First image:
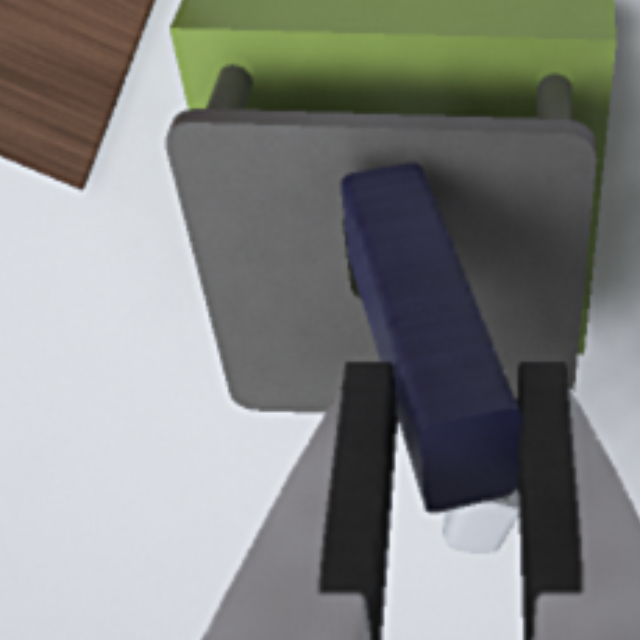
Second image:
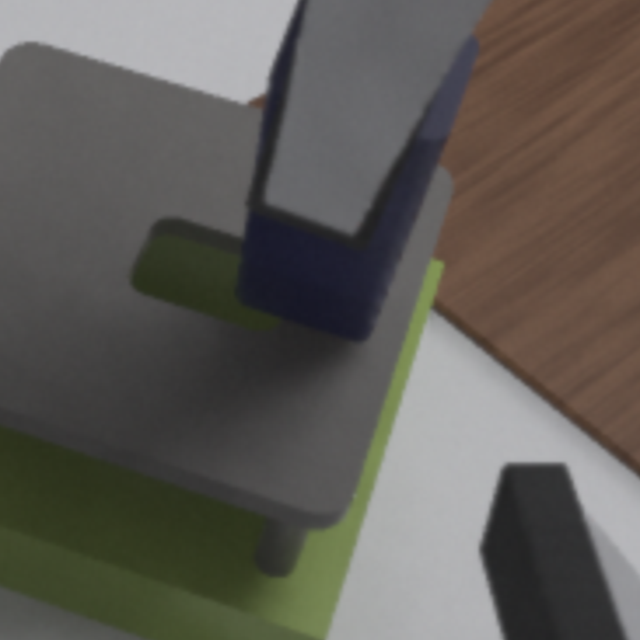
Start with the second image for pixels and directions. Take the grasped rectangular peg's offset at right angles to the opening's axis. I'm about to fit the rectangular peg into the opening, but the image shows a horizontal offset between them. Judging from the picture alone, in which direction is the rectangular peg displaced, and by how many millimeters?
Right, 11.0 mm.
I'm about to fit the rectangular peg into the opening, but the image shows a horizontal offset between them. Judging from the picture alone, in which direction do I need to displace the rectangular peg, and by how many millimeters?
Left, 11.0 mm.
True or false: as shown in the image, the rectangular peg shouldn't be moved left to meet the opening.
False
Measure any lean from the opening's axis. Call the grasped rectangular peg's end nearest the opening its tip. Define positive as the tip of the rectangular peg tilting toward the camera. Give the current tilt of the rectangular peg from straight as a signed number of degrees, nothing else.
-18.8
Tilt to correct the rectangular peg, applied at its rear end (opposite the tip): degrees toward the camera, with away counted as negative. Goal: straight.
-18.8°
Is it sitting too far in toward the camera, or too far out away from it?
Too far in toward the camera
